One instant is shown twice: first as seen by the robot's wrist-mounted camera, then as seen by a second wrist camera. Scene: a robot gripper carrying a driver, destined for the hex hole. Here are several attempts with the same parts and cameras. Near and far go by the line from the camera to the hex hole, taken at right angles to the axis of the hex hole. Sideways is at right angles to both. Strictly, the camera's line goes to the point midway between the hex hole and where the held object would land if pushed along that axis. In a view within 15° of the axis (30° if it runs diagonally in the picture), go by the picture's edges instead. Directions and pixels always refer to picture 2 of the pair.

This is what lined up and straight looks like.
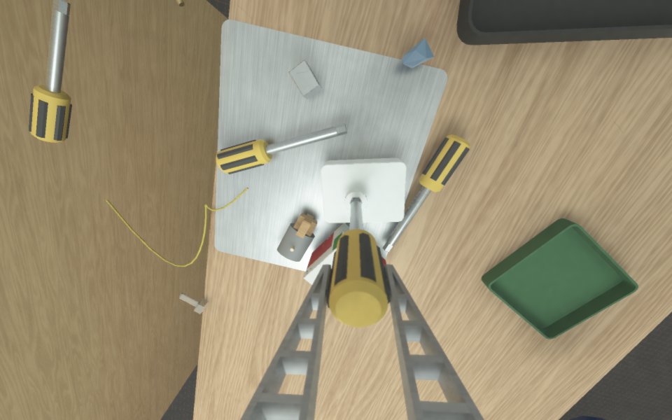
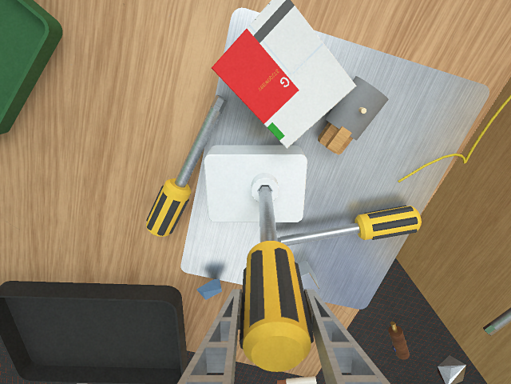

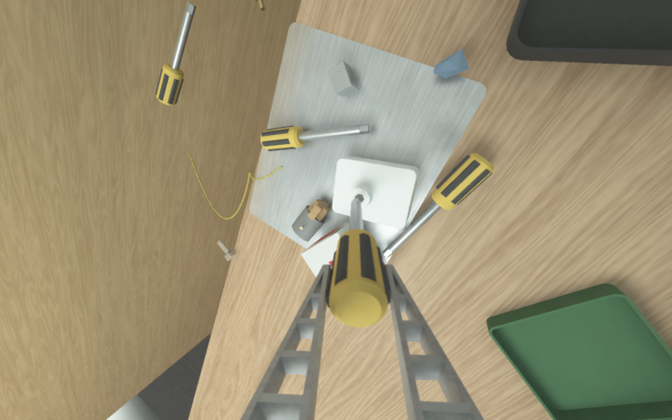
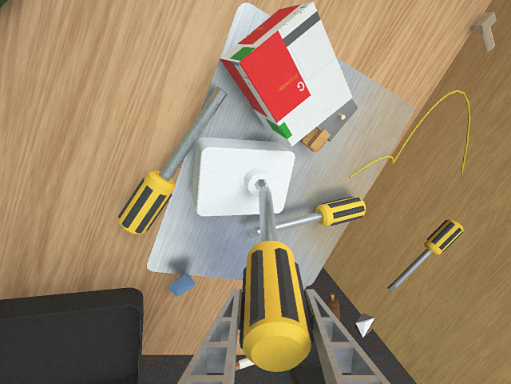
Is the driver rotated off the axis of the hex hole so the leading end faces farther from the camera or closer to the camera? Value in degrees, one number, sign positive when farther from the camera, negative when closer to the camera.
15
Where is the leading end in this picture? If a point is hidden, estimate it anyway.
[265, 191]
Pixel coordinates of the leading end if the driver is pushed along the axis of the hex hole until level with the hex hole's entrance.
[259, 184]

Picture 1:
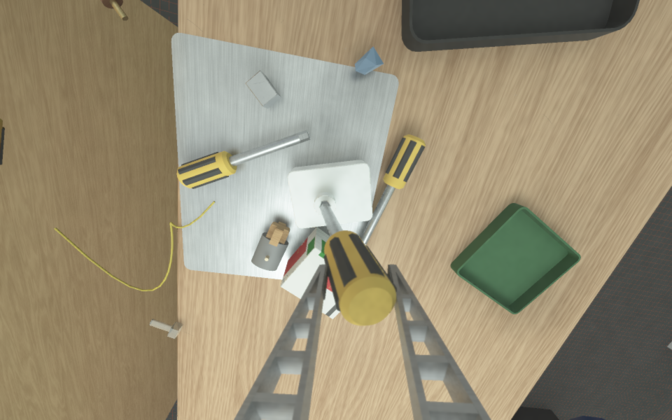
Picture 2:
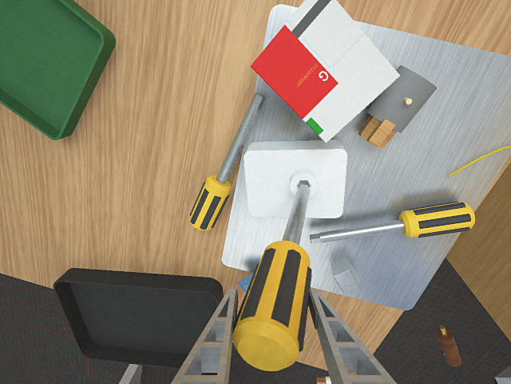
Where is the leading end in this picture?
[304, 189]
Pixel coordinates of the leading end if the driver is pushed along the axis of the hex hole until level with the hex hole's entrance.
[303, 186]

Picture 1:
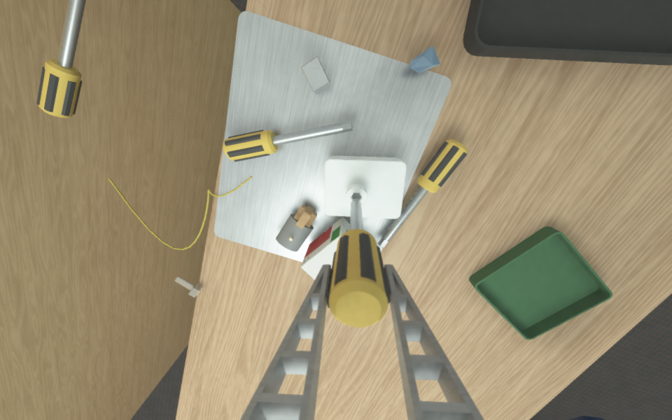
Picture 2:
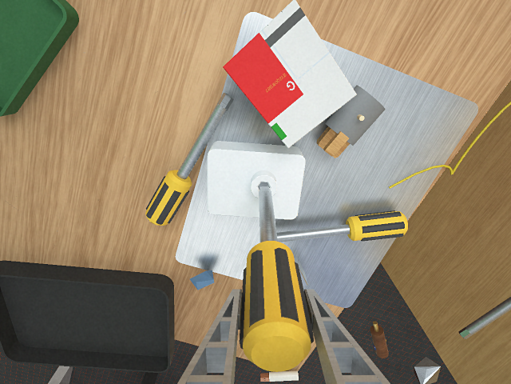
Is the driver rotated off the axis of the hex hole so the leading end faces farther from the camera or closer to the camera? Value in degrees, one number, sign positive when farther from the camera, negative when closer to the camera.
0
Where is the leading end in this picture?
[265, 191]
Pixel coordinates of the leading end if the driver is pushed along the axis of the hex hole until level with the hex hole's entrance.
[264, 185]

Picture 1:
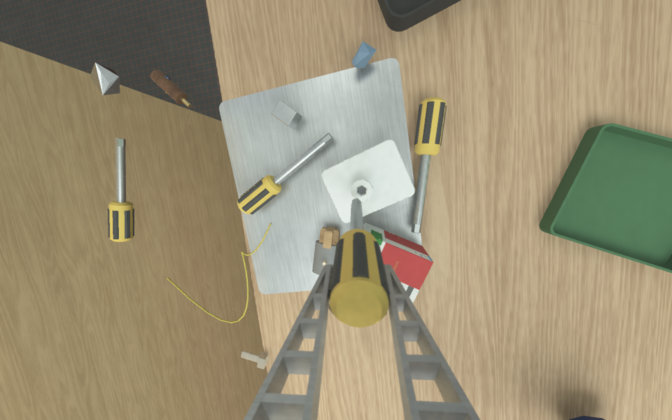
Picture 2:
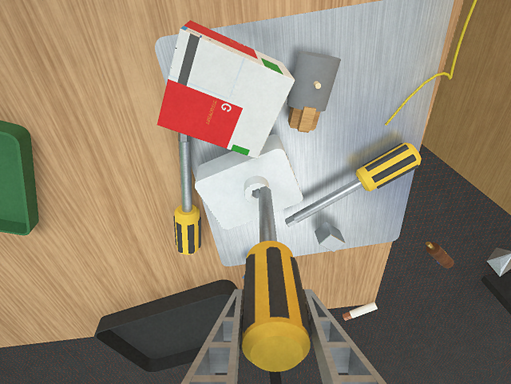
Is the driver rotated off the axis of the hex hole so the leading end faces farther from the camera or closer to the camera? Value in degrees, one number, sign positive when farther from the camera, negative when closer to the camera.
12
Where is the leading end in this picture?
[264, 191]
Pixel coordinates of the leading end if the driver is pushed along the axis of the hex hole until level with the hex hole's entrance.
[263, 183]

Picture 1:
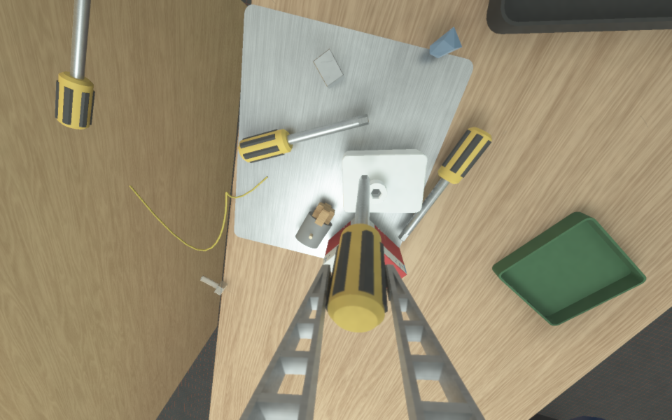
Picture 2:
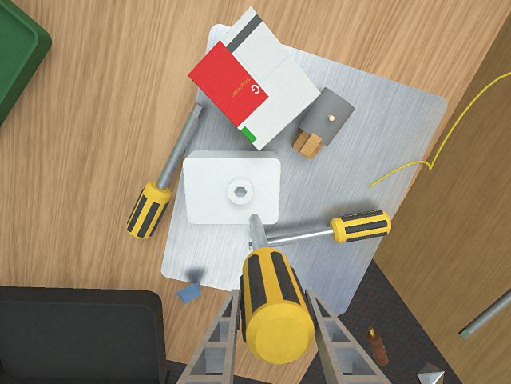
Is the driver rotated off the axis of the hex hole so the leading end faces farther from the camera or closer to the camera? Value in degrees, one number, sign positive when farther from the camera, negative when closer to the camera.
9
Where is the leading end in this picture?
[254, 218]
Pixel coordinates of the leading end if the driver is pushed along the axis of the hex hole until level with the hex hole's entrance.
[254, 212]
